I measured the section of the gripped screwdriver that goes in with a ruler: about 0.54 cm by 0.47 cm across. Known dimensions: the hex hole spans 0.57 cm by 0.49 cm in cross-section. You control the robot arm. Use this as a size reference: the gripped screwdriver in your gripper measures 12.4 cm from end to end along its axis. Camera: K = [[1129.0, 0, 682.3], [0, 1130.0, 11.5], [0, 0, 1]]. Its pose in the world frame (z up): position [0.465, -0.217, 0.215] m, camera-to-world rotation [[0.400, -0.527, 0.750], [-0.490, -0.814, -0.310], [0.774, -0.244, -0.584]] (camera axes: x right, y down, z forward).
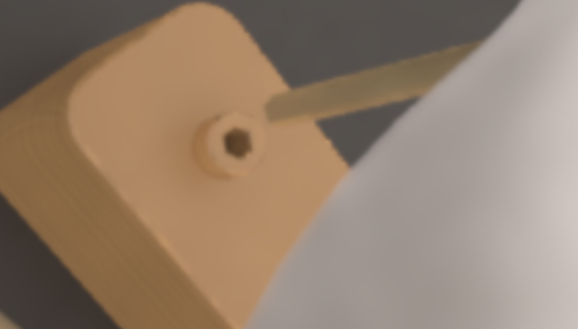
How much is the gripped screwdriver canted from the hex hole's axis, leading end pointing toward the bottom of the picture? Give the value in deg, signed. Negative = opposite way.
-3
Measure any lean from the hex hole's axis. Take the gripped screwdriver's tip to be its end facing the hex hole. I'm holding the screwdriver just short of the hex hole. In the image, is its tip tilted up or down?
Up
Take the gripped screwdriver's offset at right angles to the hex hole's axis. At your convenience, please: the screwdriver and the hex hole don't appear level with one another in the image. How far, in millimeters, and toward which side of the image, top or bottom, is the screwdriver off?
Toward the top, 2.8 mm
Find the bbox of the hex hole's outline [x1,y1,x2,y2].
[224, 126, 252, 157]
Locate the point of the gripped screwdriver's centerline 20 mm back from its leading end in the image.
x=358, y=91
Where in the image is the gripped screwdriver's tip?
x=276, y=111
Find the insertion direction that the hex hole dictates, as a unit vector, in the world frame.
[0.00, 0.00, -1.00]
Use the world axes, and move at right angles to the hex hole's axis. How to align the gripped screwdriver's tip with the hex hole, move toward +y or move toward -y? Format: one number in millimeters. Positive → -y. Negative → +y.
3.6
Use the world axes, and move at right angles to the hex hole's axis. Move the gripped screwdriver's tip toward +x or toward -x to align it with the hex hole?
+x
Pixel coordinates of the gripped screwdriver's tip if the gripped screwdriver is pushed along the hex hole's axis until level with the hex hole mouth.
x=219, y=130
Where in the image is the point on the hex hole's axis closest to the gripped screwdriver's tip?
x=296, y=123
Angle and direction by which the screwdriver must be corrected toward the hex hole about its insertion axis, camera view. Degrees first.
10° clockwise
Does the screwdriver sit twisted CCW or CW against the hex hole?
It sits twisted 10° CCW.
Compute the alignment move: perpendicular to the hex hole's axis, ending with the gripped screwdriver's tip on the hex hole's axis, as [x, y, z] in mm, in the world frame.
[1.4, -3.6, 0.0]
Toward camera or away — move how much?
2.6 mm away from the camera.
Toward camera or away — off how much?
2.6 mm toward the camera.
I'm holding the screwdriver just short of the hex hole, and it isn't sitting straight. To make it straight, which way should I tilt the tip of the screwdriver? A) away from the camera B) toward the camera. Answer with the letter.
A
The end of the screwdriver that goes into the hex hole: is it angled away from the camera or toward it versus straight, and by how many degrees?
Toward the camera, 2°
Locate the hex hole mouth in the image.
x=238, y=142
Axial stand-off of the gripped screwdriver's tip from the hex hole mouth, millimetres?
17.0 mm
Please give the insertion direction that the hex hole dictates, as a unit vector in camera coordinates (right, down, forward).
[-0.77, 0.24, 0.58]
